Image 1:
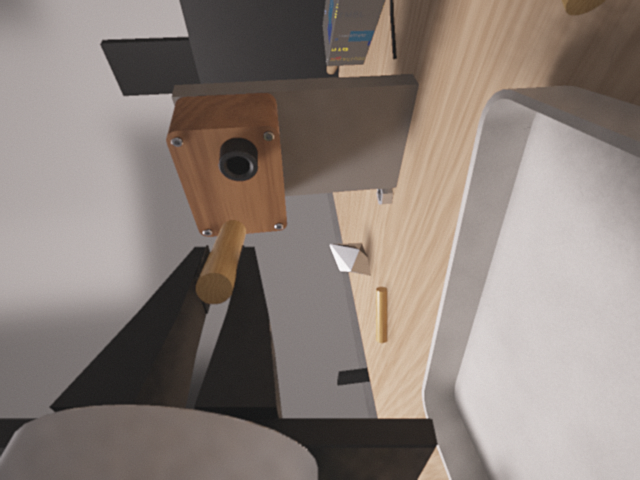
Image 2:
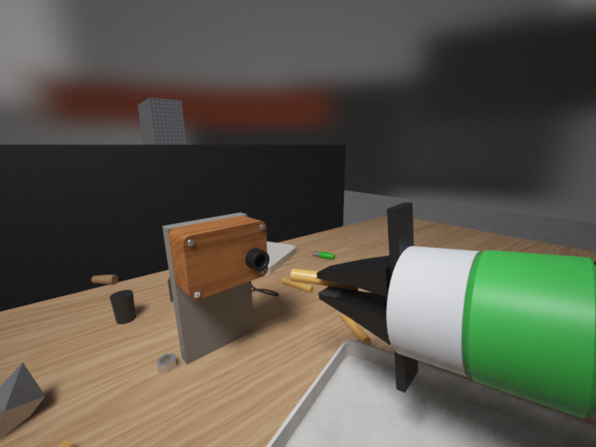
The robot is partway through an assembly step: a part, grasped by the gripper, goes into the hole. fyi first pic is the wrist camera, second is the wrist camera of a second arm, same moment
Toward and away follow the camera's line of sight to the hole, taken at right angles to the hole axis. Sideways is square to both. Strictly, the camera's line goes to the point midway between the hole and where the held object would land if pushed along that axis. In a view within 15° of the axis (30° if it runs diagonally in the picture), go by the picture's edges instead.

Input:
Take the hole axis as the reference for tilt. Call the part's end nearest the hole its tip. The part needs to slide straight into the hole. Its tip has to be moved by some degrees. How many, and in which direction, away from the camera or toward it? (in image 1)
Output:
29 degrees, toward the camera.

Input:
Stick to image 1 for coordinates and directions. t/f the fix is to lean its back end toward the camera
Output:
false

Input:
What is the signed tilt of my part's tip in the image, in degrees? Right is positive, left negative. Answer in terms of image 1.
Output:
5°

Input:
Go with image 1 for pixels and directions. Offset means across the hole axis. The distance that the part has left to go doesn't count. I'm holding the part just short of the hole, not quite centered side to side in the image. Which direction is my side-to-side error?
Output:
Leftward.

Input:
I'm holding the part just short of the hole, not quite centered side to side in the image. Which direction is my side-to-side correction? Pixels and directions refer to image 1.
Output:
Rightward.
